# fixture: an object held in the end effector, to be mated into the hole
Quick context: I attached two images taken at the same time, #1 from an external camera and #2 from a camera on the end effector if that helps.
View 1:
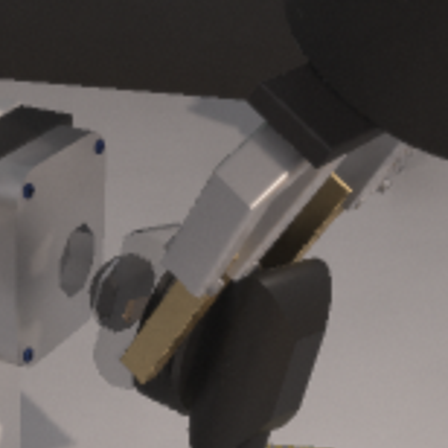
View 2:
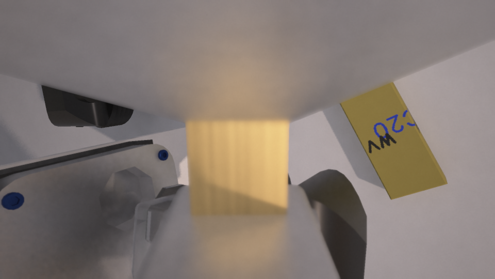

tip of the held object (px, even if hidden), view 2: [157, 213]
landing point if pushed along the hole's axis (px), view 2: [138, 210]
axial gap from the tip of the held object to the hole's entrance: 10.7 mm
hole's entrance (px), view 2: [130, 198]

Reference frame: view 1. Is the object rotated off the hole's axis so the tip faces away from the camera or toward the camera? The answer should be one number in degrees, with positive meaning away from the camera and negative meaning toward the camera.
+5

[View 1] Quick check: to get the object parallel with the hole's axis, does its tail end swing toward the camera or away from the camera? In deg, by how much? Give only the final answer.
away, 5°
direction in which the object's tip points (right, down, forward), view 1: [-0.78, -0.39, 0.48]
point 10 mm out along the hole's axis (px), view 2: [148, 199]
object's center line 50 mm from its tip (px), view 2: [301, 247]
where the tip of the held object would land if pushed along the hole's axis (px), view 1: [67, 274]

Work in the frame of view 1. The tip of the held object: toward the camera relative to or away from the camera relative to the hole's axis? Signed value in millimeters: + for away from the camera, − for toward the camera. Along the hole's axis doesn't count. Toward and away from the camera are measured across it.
-4.2

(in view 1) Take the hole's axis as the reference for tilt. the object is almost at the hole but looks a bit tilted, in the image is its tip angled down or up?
its tip is angled up.

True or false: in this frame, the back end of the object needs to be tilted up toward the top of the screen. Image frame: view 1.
True

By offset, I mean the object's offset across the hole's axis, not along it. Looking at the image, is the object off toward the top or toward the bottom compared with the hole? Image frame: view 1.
It's off toward the bottom of the image.

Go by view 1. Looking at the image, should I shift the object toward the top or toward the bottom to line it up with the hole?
Shift it toward the top of the image.
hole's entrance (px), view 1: [77, 260]
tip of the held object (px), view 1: [100, 281]
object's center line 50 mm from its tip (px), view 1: [248, 350]
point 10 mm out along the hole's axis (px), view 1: [107, 267]
